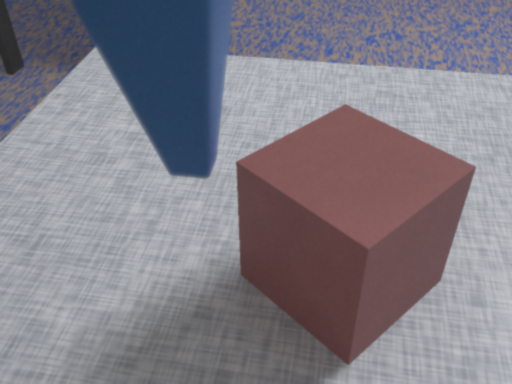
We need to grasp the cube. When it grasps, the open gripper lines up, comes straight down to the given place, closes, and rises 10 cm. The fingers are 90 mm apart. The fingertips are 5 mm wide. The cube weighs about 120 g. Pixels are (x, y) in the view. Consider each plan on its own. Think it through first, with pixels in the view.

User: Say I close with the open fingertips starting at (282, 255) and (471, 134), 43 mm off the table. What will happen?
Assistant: Way in: clear.
The fingers overlap it by 8 mm from their tips.
Width at the pads: 50 mm
Once gripped, the pads press on it head-on.
Weight: about 120 g
Center of mass: (346, 226), 8 mm horizontally from the middle of where it's gripped
The pads can hold that.
Answer: It's held firmly, and lifts cleanly.

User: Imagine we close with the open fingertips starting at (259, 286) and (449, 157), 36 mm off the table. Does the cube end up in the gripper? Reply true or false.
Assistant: Way in: clear.
The fingers overlap it by 15 mm from their tips.
Width at the pads: 50 mm
Once gripped, the pads press on it head-on.
Weight: about 120 g
Center of mass: (346, 226), 7 mm horizontally from the middle of where it's gripped
The pads can hold that.
Answer: true

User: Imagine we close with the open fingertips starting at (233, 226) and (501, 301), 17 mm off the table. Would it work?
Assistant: Way in: clear.
The fingers overlap it by 34 mm from their tips.
Width at the pads: 55 mm
Once gripped, the pads press on it about 20° from head-on.
Weight: about 120 g
Center of mass: (346, 226), 7 mm horizontally from the middle of where it's gripped
The pads can hold that.
Answer: Yes.

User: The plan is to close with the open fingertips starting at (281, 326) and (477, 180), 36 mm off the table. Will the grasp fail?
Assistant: Way in: clear.
The fingers overlap it by 15 mm from their tips.
Width at the pads: 50 mm
Once gripped, the pads press on it head-on.
Weight: about 120 g
Center of mass: (346, 226), 21 mm horizontally from the middle of where it's gripped
The pads can hold that.
Answer: No

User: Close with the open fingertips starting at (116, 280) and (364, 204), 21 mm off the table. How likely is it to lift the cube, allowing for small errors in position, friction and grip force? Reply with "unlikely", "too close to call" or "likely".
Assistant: Way in: a finger hits the cube at (374, 132).
Answer: unlikely
